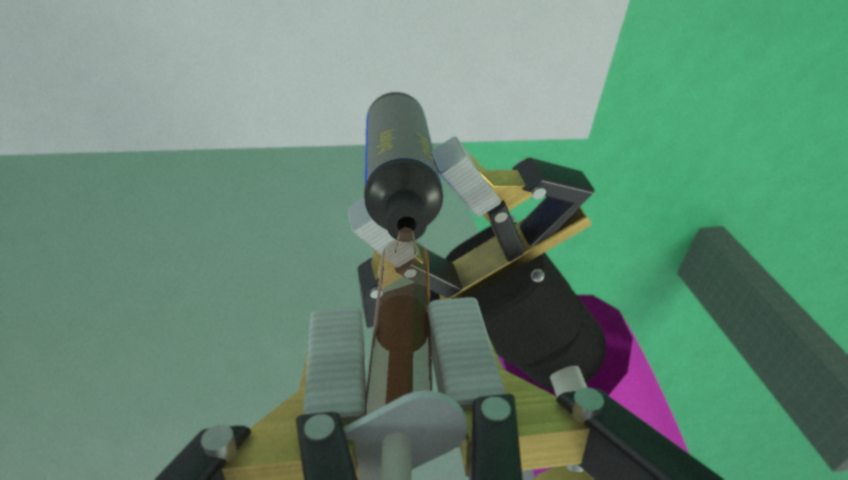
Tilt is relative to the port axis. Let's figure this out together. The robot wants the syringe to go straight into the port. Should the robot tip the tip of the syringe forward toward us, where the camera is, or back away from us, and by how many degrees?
Forward toward us, 3 degrees.
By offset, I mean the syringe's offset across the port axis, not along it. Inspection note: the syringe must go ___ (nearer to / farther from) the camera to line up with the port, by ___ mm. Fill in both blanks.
Farther from, 2.4 mm
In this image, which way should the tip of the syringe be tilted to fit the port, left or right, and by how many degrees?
Left, 4 degrees
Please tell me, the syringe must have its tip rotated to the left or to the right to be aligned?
To the left.
